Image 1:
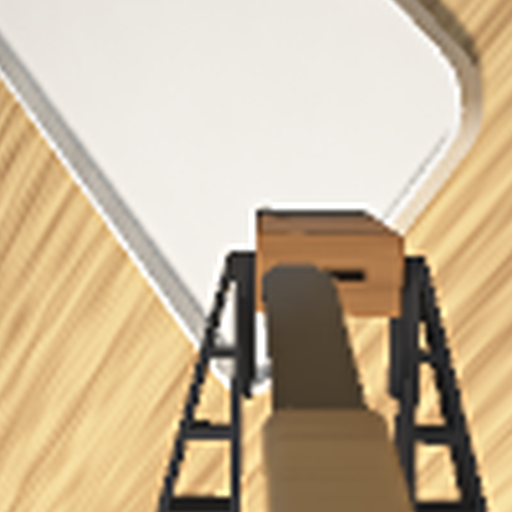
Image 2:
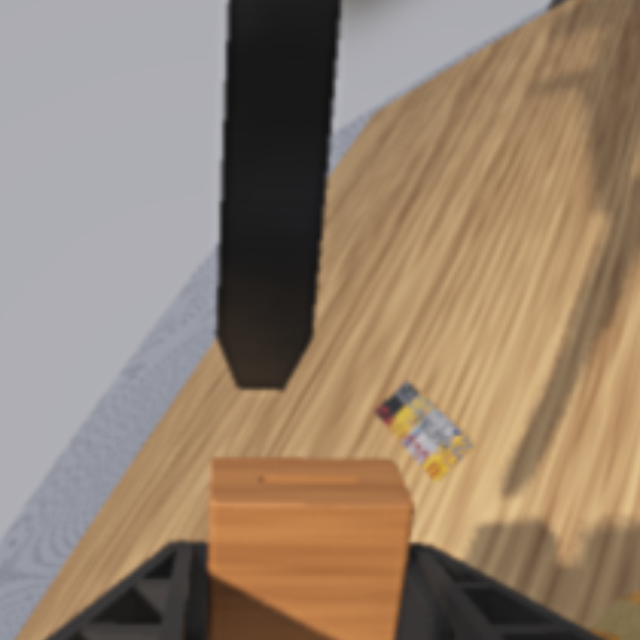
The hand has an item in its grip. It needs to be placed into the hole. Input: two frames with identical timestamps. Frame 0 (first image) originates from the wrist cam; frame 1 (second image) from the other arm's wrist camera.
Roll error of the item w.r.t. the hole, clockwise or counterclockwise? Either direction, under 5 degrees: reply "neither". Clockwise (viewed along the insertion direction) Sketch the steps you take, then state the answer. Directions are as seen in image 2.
Across its tip, its midline runs from [237, 388] to [284, 390]
Matched to the hole, that would run from [237, 388] to [284, 390]
So it's rolled about 0°
Answer: neither
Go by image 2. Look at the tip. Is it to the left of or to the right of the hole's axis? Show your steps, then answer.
Tip at [260, 389], hole at [308, 479]
Gap along the axis ≈ 12.0 mm
Pushed straight in, it lands at [257, 470]
Its miss has a component of 51.5 px left
Scale that way ≈ 7.19 px/mm
Offset = 51.5 / 7.19 = 7.2 mm
Answer: Left
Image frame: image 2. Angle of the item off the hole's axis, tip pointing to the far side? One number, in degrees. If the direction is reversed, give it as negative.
11
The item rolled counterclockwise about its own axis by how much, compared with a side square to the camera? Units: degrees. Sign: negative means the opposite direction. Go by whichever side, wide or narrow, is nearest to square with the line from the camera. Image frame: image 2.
3
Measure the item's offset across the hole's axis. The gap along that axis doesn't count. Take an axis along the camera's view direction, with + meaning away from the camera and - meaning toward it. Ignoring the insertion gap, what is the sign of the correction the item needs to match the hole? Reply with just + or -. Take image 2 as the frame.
-
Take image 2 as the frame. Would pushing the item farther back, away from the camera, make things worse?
Yes
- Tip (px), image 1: [295, 265]
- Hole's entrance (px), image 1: [330, 274]
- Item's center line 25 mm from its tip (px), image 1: [302, 310]
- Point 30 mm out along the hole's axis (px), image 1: [340, 293]
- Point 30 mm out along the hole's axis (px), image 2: [320, 262]
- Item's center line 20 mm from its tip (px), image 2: [269, 249]
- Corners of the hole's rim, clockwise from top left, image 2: [258, 475], [357, 477], [359, 483], [259, 481]
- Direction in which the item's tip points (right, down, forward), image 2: [-0.04, 0.82, 0.57]
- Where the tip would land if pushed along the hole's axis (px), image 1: [293, 259]
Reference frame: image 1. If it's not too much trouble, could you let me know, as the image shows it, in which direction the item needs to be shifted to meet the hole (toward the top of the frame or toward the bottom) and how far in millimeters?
Toward the bottom of the frame, 2.8 mm
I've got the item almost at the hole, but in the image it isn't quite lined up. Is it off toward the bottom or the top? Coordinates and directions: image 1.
top
